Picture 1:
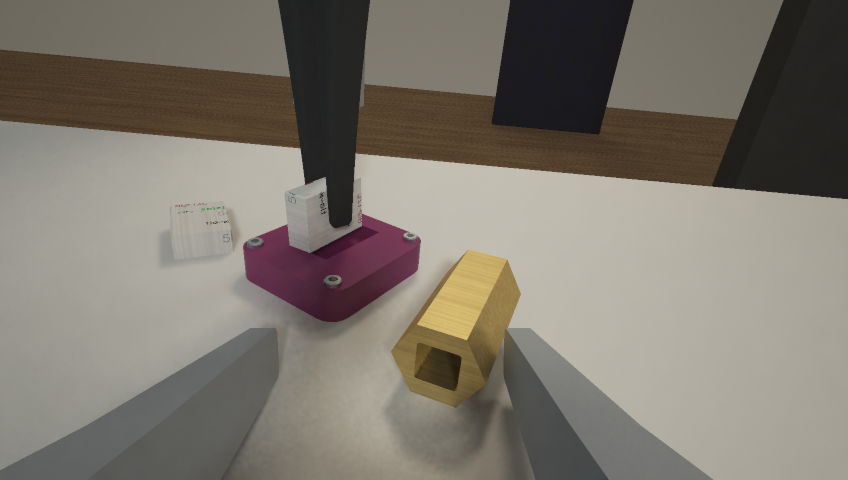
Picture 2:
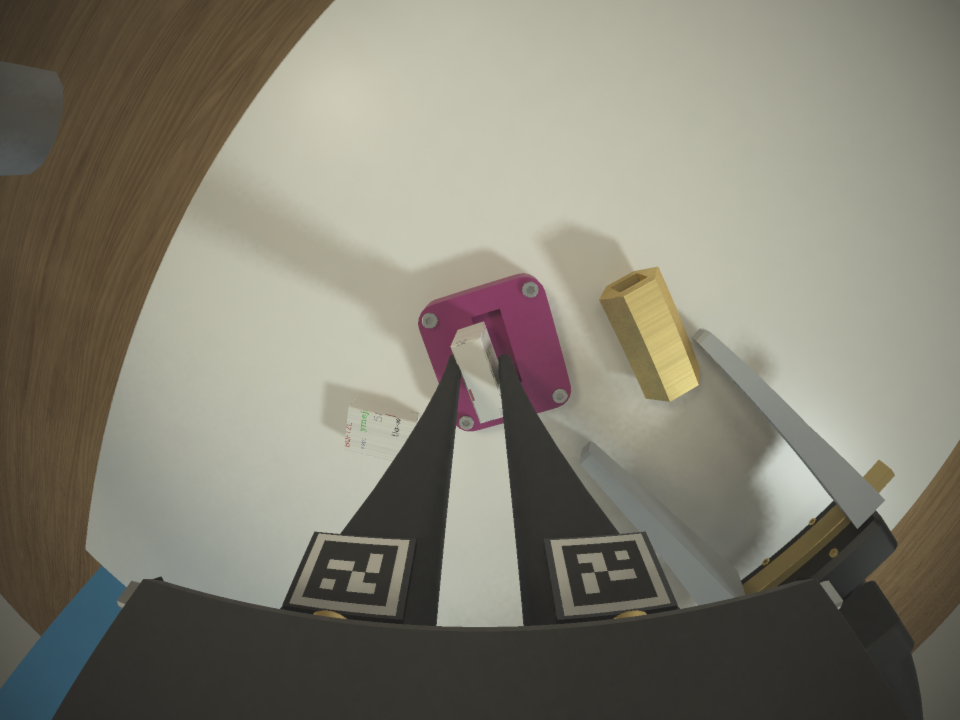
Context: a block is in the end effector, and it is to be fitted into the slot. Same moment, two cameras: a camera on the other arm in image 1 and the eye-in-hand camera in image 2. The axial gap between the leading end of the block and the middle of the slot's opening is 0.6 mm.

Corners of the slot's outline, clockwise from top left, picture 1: (303, 249), (358, 223), (379, 232), (325, 259)
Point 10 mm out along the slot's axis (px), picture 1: (343, 218)
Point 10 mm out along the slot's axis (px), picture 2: (498, 358)
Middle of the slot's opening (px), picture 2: (497, 350)
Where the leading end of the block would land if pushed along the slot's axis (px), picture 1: (327, 237)
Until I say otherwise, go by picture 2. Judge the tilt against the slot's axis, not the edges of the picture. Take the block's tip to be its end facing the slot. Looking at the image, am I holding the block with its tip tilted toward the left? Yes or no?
No
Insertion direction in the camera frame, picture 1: [-0.09, 0.88, 0.46]
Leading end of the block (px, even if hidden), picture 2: (483, 360)
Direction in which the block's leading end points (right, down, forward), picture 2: [0.07, -0.33, 0.94]
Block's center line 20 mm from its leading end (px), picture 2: (480, 379)
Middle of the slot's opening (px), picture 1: (343, 240)
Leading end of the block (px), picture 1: (327, 236)
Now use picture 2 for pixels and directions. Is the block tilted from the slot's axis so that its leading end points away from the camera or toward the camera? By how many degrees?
Toward, 1°
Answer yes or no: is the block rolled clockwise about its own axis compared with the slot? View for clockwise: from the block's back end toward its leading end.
No
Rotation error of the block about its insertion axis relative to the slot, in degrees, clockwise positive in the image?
-2
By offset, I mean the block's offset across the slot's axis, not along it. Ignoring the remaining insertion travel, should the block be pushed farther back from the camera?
No.
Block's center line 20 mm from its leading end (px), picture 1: (324, 189)
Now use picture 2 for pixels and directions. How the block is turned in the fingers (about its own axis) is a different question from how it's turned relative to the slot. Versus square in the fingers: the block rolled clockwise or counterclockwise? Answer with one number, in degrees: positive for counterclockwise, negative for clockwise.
19
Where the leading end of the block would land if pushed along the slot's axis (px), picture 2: (483, 360)
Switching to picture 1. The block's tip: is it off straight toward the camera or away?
Toward, by 2°.
